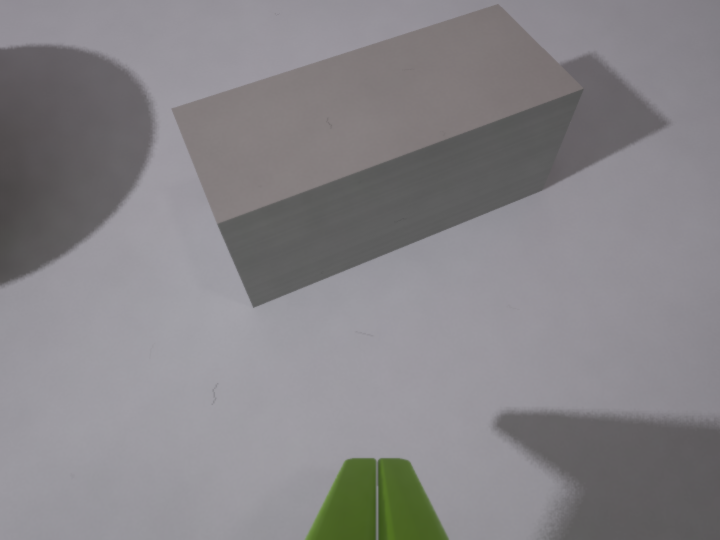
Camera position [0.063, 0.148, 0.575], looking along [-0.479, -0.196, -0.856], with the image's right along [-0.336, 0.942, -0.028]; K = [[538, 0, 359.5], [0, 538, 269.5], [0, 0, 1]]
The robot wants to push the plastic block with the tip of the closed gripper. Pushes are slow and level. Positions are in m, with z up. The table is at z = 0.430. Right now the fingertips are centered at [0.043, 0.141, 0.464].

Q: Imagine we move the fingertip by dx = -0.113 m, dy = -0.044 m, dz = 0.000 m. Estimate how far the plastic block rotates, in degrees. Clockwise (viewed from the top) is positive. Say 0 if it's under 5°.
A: 35
